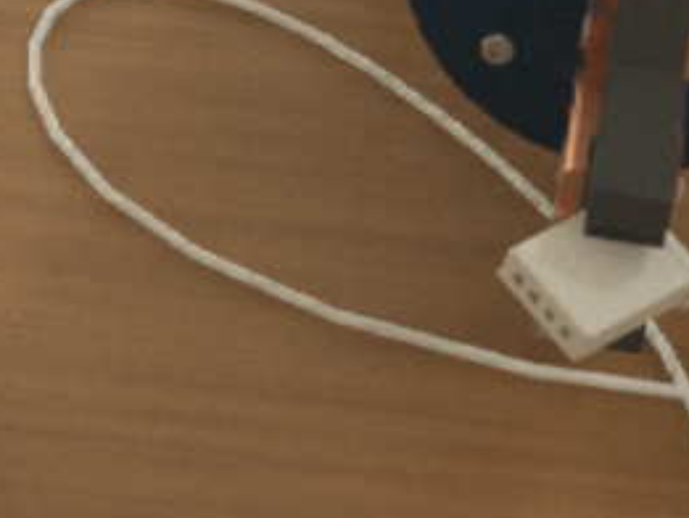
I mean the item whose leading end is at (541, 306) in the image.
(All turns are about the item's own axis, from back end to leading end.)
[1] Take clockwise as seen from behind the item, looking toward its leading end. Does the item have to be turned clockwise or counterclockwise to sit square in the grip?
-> clockwise

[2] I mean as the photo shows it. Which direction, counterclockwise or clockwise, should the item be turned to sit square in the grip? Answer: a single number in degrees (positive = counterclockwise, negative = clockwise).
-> 18
